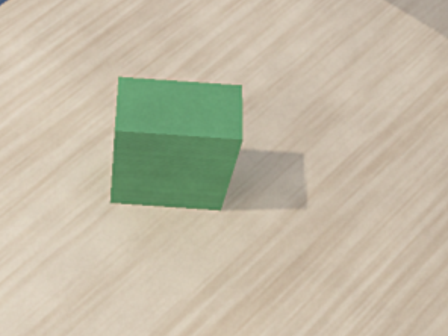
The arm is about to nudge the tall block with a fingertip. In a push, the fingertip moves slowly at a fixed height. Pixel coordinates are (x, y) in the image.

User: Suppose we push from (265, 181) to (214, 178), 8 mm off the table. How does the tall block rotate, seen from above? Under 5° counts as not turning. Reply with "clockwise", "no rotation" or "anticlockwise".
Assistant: no rotation
